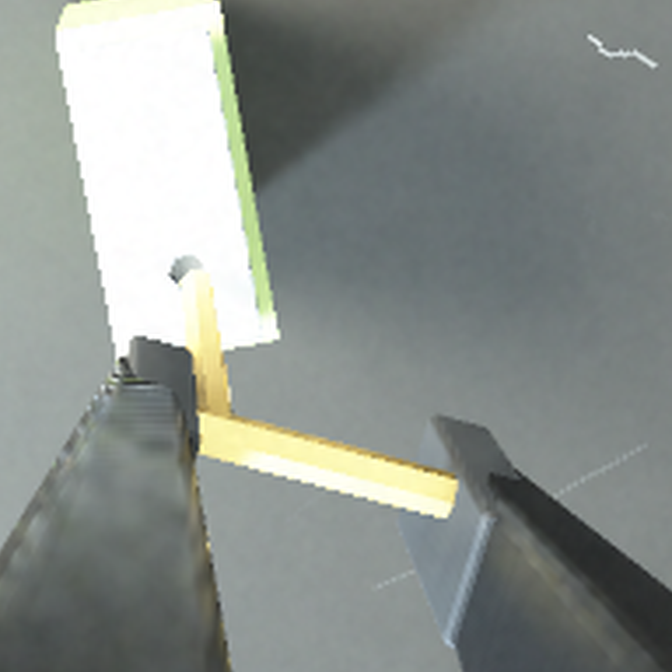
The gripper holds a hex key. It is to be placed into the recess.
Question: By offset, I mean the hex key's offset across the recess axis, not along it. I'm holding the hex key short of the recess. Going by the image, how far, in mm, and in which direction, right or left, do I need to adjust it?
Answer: 1 mm, left
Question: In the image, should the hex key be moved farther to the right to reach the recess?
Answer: No
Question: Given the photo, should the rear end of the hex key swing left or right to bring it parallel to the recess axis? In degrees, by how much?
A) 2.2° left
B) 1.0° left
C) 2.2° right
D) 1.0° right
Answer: C
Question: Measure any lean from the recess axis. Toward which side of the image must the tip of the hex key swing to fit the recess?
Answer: Left
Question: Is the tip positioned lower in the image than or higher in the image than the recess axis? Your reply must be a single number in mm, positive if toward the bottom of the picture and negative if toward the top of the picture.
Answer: 1
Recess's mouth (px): [188, 272]
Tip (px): [196, 284]
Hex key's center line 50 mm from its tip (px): [209, 392]
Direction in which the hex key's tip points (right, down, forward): [0.00, -0.15, 0.99]
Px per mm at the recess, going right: 7.7
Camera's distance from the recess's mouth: 21.8 cm
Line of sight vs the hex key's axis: 12.3°
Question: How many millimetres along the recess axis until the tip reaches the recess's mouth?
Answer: Unclear from nearly end-on: probably 0 to 15 mm. A look from the side would help.
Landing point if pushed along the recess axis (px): [194, 277]
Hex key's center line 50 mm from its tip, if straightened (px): [228, 386]
